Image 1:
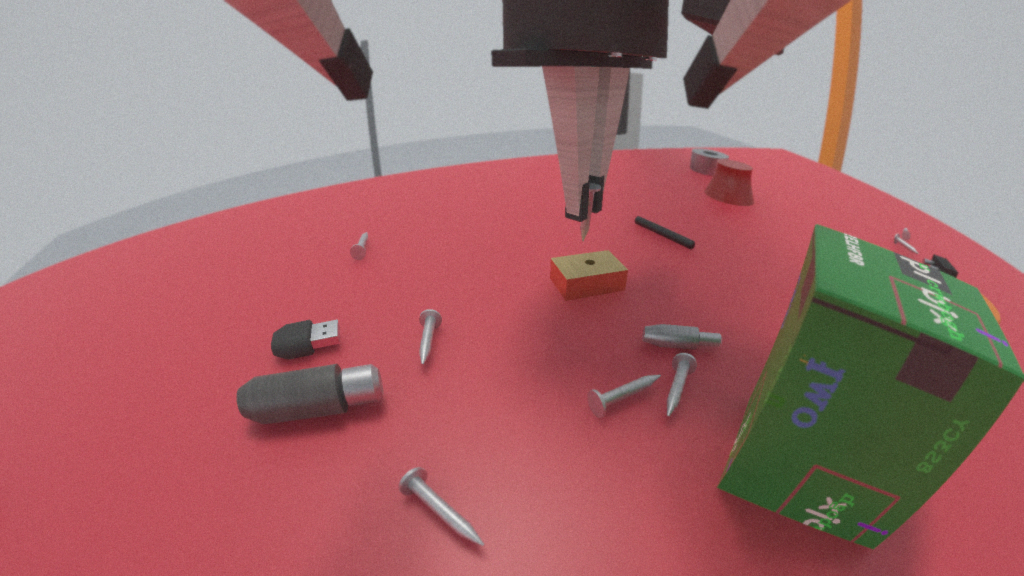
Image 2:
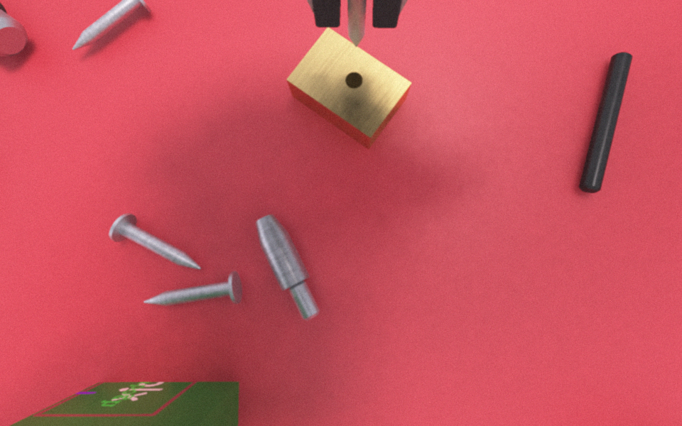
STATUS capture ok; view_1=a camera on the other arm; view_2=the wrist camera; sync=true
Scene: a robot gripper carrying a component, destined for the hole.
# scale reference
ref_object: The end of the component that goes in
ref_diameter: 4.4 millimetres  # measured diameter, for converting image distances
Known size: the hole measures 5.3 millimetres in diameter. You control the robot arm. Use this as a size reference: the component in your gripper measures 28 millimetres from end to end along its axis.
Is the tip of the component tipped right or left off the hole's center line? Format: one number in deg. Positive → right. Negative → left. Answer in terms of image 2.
0
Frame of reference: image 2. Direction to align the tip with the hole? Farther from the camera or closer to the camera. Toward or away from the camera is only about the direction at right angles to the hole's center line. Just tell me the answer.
closer
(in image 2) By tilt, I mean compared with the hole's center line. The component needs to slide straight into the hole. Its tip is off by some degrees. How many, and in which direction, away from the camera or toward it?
4 degrees, away from the camera.
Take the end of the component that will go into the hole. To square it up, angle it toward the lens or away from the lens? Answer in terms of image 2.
Toward the lens
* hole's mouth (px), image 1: (590, 262)
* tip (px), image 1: (582, 241)
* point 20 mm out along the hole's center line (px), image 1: (593, 223)
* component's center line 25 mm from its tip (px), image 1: (589, 192)
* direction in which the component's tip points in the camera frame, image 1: [-0.04, 0.82, 0.57]
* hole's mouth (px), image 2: (354, 80)
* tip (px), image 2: (356, 46)
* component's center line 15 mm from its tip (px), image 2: (356, 13)
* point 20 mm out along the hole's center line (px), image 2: (354, 40)
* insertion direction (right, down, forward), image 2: [0.02, 0.13, 0.99]
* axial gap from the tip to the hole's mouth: 9.6 mm
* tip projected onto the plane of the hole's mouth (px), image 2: (355, 64)
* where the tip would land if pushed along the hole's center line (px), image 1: (581, 258)
